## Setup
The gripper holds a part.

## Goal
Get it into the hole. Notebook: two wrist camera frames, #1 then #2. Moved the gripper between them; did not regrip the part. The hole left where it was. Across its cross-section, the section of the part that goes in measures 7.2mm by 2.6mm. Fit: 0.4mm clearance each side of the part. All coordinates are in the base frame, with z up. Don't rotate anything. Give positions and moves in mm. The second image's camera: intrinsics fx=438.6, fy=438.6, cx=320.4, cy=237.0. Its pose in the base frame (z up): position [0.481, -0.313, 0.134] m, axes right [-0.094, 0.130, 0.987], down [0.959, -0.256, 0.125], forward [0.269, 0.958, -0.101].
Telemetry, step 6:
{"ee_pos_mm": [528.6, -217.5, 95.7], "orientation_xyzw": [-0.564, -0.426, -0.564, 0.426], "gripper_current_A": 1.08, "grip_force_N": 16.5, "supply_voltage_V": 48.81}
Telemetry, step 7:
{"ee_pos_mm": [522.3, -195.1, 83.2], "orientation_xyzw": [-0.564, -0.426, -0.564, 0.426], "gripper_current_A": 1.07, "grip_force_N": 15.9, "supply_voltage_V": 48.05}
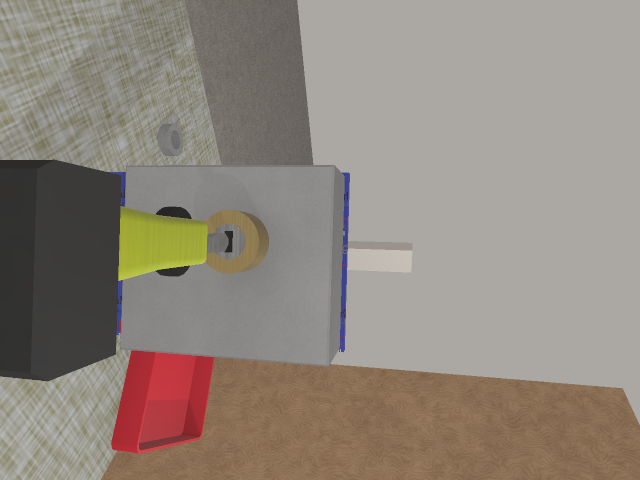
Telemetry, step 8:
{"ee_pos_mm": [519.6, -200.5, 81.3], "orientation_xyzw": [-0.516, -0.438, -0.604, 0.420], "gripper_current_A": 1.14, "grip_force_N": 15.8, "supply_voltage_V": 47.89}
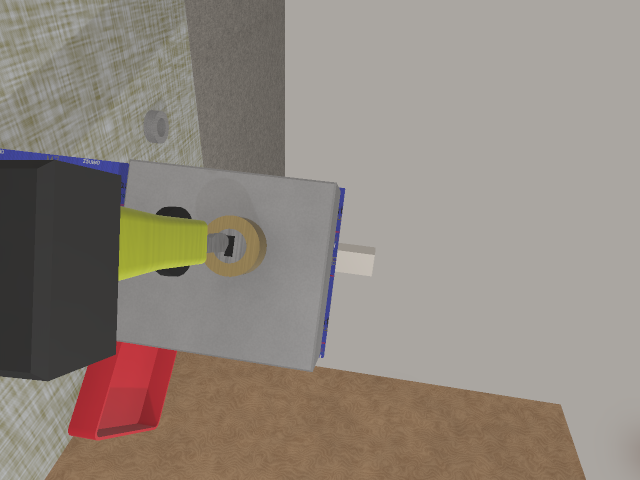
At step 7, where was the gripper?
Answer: [522.3, -195.1, 83.2]

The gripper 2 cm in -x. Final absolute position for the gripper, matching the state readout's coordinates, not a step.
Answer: [499.6, -200.5, 81.3]
